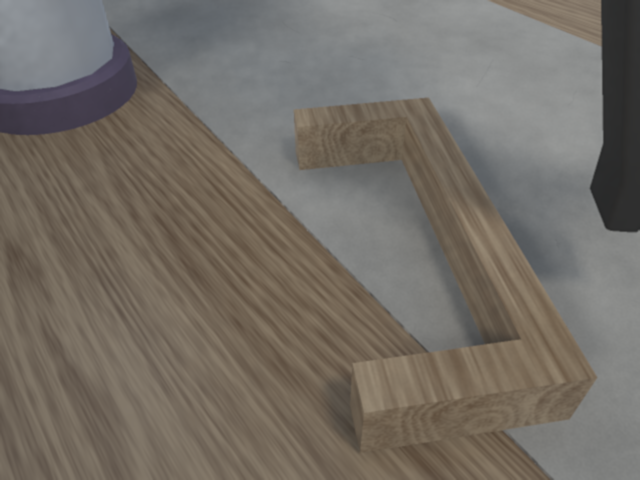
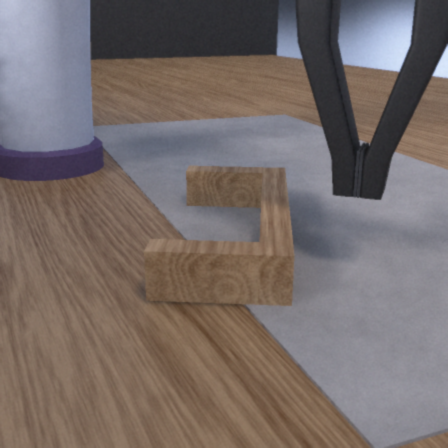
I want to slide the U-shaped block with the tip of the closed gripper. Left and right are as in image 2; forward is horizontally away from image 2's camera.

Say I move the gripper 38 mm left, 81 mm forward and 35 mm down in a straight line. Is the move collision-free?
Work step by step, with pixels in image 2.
Path of the gripper's tip: (359, 191) to (267, 207)
Height above the table: 40 mm to 5 mm
After 43 mm, a finger hits the U-shaped block at (288, 202).
Answer: No
